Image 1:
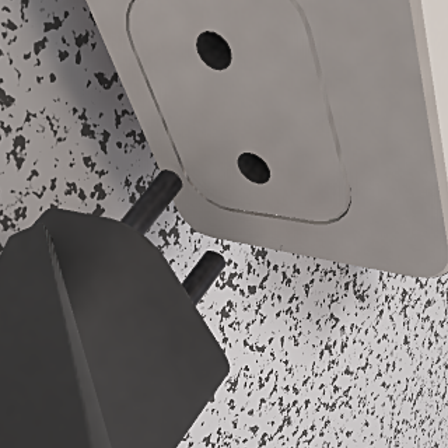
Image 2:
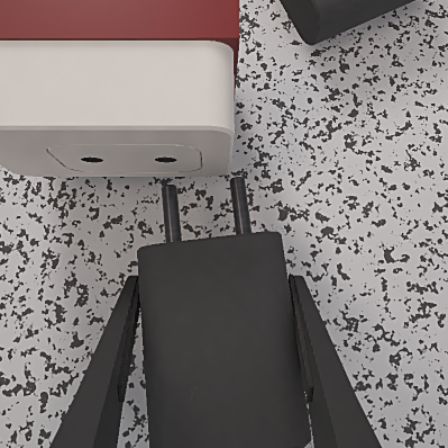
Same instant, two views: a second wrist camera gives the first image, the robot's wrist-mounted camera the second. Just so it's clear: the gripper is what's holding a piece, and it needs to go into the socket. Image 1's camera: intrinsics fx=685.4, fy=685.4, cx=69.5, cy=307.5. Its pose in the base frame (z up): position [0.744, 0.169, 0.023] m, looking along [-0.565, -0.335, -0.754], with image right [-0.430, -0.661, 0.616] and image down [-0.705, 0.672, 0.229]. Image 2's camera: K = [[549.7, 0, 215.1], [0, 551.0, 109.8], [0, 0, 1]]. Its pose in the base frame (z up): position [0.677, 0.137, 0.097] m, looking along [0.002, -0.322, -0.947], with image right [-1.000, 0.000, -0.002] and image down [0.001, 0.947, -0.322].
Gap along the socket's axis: 3 mm
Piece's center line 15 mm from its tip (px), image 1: (144, 285)
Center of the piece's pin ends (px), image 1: (196, 219)
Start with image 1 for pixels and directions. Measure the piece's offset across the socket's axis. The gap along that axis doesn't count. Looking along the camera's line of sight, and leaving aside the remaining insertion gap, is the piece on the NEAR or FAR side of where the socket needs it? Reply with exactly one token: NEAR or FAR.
FAR
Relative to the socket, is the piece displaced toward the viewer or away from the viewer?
Away from the viewer
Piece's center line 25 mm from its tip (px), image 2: (212, 275)
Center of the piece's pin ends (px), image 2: (202, 181)
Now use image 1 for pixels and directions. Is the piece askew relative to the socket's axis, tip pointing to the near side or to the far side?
Near side
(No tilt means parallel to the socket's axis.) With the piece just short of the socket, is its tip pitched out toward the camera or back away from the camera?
Out toward the camera
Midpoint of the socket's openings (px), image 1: (234, 113)
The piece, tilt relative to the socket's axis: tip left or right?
Left
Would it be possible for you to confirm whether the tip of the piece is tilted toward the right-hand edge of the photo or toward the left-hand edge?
It is tilted toward the left-hand edge.
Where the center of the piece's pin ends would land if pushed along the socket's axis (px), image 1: (207, 207)
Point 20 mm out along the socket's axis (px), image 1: (146, 201)
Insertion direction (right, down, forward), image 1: [0.66, -0.67, 0.34]
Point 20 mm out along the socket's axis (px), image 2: (124, 239)
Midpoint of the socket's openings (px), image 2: (129, 159)
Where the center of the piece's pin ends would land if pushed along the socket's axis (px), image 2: (203, 170)
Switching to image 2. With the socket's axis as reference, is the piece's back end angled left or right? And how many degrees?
6° right
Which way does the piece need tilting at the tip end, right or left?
Right
